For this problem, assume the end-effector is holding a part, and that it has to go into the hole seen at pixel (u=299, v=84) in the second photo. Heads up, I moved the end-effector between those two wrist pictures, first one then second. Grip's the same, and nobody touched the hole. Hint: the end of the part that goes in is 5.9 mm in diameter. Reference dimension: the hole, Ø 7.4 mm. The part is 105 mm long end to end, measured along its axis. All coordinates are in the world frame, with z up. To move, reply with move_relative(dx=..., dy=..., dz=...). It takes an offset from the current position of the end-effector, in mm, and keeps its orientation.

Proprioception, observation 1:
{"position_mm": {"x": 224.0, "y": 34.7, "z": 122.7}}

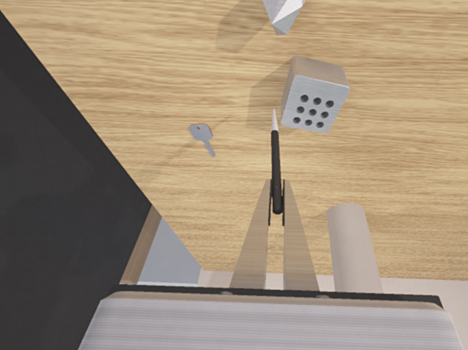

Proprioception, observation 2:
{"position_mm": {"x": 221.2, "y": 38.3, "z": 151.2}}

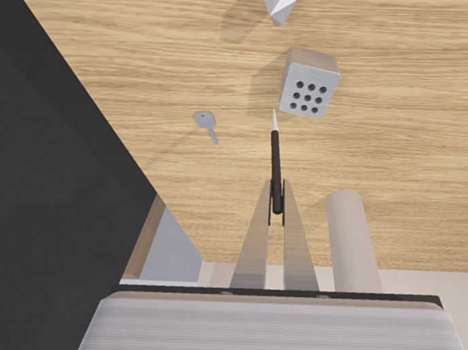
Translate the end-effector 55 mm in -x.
move_relative(dx=-55.0, dy=0.0, dz=0.0)
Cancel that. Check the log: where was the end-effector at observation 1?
{"x": 224.0, "y": 34.7, "z": 122.7}
